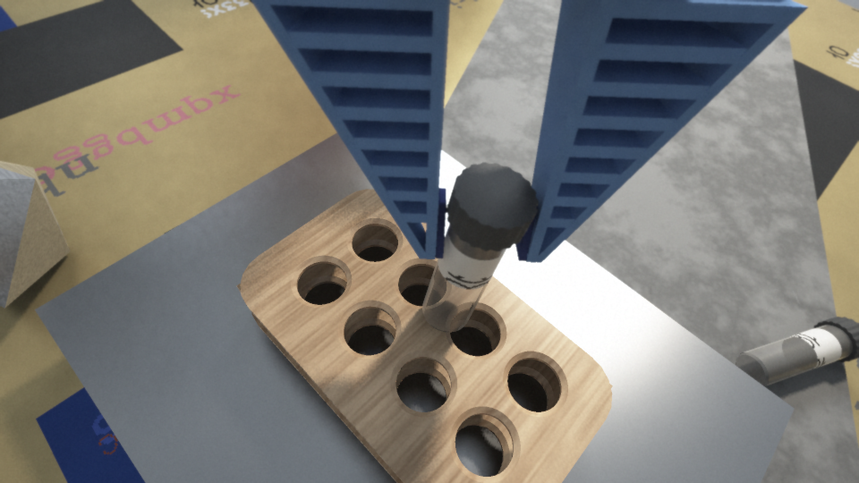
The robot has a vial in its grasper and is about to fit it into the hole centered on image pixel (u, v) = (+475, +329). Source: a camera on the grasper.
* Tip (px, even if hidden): [445, 311]
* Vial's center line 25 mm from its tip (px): [462, 272]
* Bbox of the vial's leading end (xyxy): [424, 292, 466, 331]
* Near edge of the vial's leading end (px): [439, 329]
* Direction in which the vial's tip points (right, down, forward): [-0.17, 0.57, 0.80]
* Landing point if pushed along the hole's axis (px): [444, 314]
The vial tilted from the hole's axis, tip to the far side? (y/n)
No
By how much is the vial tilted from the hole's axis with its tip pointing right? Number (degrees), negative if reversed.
-5
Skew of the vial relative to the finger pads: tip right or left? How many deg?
Left, 8 deg
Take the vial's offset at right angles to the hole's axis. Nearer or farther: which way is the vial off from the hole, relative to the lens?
Farther
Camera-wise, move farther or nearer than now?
Nearer
